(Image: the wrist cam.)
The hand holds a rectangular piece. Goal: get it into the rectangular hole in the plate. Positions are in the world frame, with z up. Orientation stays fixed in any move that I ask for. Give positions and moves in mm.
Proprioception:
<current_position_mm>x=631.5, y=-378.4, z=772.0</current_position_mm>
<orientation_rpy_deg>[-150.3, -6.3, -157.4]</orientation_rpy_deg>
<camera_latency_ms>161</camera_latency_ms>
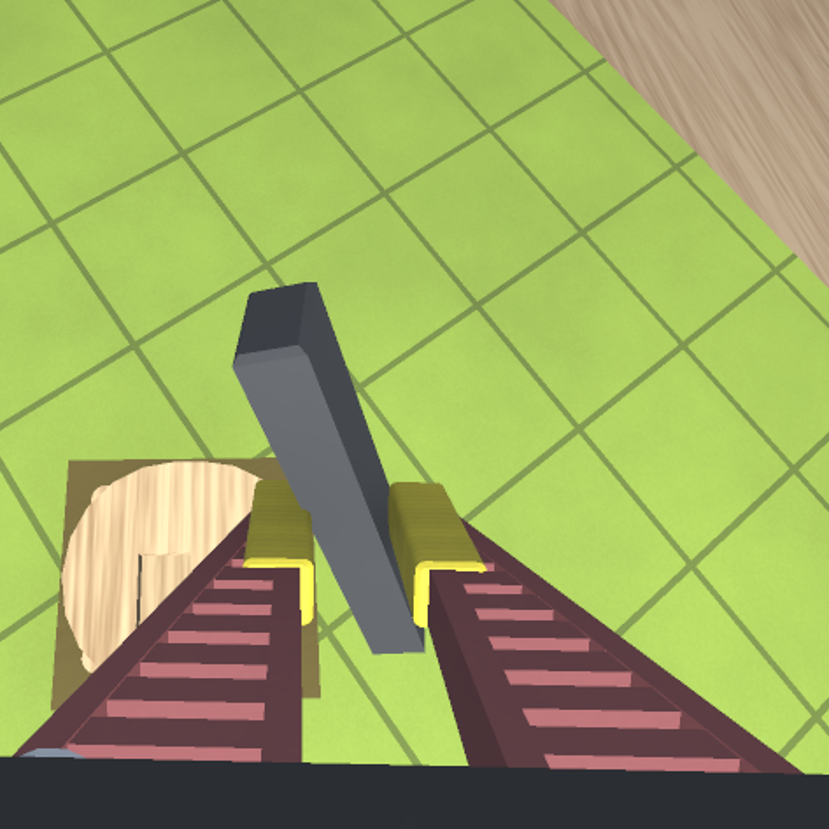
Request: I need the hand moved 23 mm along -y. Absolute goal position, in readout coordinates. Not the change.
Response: x=631.5, y=-401.4, z=772.0
